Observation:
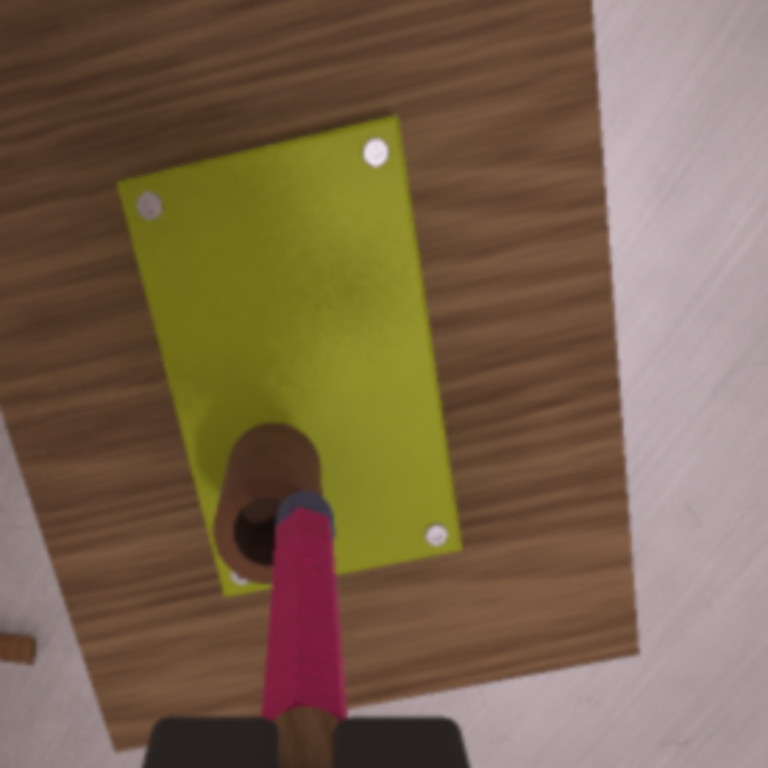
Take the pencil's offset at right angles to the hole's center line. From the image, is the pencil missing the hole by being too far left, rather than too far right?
No
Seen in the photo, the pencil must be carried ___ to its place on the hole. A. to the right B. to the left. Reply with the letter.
B
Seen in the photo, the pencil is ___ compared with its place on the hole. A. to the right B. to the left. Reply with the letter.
A
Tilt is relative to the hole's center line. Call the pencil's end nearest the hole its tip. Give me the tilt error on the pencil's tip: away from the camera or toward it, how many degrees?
Away from the camera, 2°
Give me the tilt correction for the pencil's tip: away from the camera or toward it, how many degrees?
Toward the camera, 2°
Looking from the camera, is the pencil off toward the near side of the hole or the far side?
Near side
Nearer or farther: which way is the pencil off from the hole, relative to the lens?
Nearer
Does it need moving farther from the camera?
Yes.
